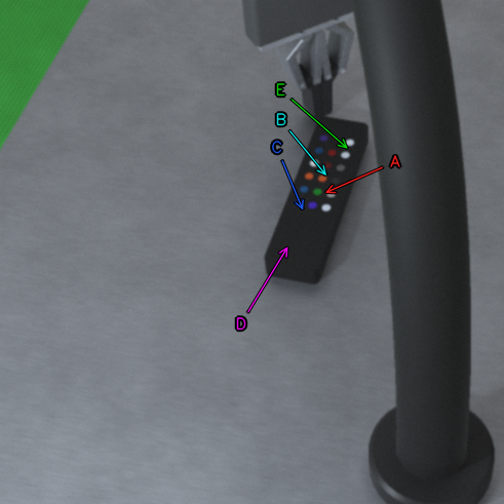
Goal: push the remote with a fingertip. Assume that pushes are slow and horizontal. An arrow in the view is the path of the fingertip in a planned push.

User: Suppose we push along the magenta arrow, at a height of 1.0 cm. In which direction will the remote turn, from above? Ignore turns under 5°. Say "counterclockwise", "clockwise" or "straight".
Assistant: straight
